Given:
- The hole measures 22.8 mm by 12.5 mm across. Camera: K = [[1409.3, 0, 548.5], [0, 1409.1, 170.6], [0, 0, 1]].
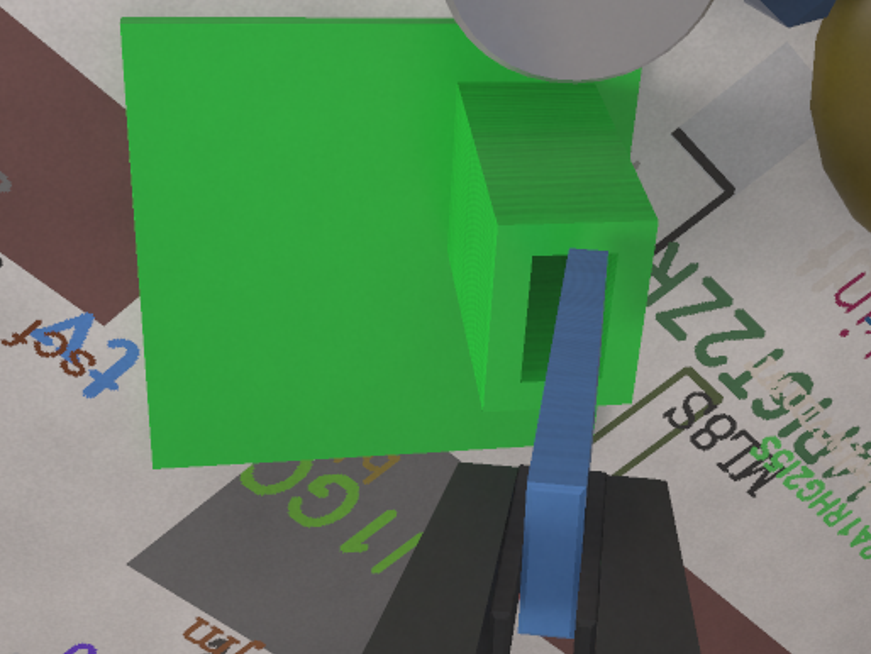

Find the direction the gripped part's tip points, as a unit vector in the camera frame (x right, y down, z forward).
[0.07, -0.25, 0.97]
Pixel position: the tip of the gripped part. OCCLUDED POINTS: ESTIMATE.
[585, 301]
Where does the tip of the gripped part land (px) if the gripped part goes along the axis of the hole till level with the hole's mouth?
[575, 273]
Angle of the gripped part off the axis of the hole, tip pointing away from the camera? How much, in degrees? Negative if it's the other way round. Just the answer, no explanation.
20
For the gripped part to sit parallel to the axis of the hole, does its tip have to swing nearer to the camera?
yes
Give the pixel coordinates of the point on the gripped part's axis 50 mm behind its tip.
[564, 463]
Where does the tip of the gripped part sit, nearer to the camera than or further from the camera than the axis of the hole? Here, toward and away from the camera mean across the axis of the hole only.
nearer
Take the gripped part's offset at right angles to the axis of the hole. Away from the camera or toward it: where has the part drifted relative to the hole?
Toward it
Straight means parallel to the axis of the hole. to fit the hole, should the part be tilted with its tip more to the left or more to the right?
left
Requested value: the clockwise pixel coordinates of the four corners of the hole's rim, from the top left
[532, 256], [618, 253], [601, 378], [520, 382]
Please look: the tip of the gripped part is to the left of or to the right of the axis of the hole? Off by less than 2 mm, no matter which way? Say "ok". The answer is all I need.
right
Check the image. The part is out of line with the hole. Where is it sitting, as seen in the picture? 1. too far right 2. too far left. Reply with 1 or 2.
1
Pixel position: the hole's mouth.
[568, 319]
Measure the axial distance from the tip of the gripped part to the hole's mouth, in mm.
6.9 mm
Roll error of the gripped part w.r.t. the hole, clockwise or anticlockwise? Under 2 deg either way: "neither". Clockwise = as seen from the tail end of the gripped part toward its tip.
neither
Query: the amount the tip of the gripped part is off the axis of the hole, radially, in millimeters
8.1 mm
